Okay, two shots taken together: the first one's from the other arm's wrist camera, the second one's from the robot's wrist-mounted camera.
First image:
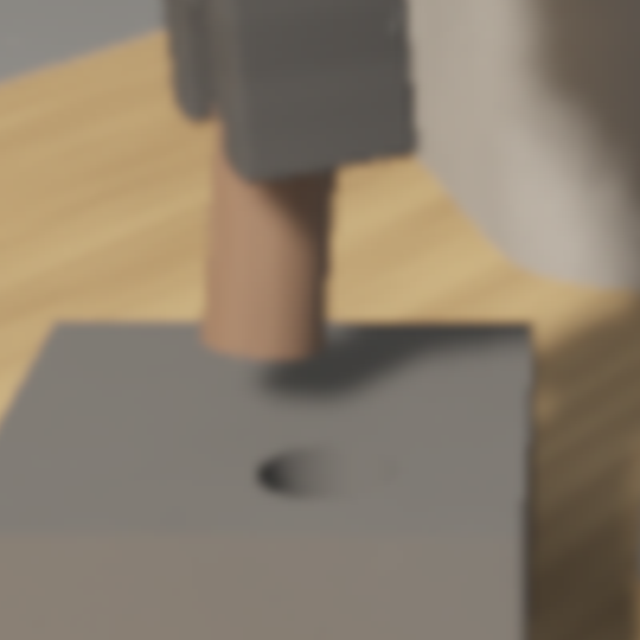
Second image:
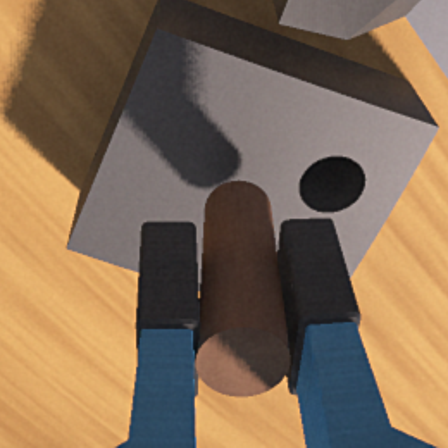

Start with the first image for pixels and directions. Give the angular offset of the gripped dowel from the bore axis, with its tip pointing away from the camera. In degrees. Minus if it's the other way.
-4
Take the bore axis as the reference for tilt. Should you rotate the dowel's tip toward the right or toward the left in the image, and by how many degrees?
Toward the right, 6°
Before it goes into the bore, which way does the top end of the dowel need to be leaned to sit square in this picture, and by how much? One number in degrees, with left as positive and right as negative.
6°
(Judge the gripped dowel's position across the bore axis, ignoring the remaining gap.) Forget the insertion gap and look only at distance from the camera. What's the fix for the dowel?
Move it toward the camera.
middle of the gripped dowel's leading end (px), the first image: [263, 341]
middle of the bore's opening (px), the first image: [326, 472]
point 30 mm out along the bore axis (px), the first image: [315, 166]
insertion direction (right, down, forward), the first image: [0.03, 0.94, 0.35]
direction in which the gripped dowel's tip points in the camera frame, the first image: [-0.08, 0.96, 0.28]
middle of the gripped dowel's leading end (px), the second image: [237, 210]
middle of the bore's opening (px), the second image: [332, 185]
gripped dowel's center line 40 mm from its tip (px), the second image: [242, 335]
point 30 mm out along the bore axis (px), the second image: [362, 279]
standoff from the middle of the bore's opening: 6.9 mm
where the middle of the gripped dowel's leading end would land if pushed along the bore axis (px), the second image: [235, 190]
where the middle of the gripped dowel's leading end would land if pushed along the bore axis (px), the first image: [266, 405]
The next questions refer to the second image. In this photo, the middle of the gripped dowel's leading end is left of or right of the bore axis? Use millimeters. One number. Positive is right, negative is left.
-18.8
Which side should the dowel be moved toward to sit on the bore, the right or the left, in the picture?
right
